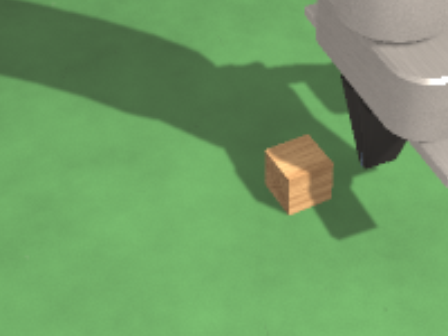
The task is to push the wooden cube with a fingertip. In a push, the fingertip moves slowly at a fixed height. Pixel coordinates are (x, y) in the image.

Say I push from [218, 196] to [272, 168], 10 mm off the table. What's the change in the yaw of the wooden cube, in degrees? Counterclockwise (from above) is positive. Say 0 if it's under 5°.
-32
